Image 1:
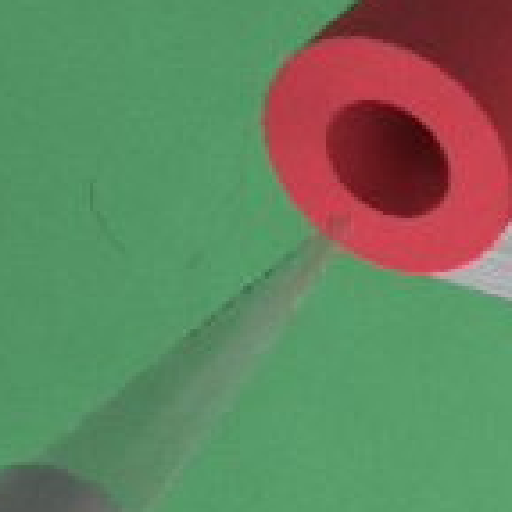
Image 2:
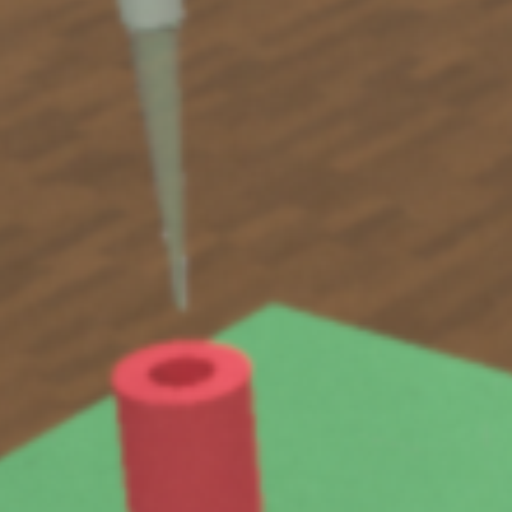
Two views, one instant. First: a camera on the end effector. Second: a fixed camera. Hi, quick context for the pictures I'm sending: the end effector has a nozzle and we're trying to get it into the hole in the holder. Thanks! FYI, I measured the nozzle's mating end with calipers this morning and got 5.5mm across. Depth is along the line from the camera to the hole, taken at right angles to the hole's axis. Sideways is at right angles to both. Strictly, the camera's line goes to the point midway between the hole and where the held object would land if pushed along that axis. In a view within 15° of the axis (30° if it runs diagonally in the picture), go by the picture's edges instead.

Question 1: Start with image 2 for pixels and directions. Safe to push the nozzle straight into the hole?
Yes. It's lined up and straight, so guide it straight in.
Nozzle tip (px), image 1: (344, 222)
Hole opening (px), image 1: (388, 160)
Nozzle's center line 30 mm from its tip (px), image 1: (113, 465)
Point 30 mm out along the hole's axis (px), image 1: (182, 376)
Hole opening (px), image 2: (181, 372)
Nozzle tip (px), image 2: (181, 306)
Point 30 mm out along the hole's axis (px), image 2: (158, 133)
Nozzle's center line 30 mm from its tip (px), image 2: (156, 63)
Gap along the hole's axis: 8.4 mm
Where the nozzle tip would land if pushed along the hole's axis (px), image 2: (187, 371)
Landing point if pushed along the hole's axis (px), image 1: (393, 170)
